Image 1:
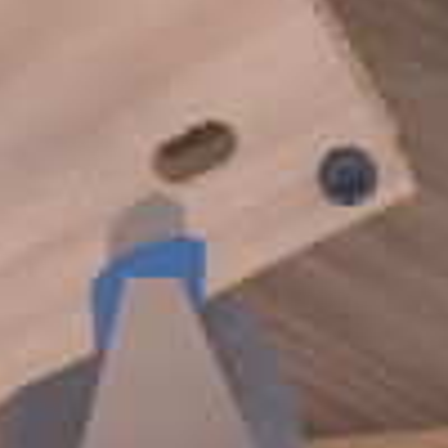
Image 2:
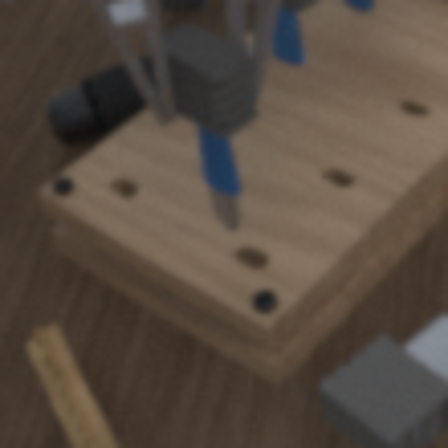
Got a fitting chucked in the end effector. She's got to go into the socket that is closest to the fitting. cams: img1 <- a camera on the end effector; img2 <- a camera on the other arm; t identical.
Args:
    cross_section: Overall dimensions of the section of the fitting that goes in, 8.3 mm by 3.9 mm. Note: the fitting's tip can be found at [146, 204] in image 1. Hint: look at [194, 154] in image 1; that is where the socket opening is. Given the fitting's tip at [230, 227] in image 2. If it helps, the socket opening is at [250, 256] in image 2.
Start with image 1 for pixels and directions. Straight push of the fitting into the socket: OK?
No. Roll the fitting 2.6° anticlockwise, as seen from its tail end. Shift the fitting 5.2 mm to the right and 2.4 mm toward the viewer. Then push it straight in.

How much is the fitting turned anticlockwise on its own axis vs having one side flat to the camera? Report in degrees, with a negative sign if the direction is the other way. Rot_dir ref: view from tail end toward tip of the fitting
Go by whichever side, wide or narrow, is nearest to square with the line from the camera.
26.2

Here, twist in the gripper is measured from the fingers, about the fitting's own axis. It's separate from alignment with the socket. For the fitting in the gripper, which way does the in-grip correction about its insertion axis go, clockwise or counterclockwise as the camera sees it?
clockwise

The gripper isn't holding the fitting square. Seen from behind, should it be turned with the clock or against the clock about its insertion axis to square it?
It should be turned with the clock.
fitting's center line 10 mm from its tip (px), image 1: [147, 250]
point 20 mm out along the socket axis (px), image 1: [201, 242]
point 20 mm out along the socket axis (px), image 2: [240, 195]
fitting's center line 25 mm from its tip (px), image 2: [216, 147]
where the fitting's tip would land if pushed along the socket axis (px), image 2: [234, 246]
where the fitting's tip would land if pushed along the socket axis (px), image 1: [146, 177]
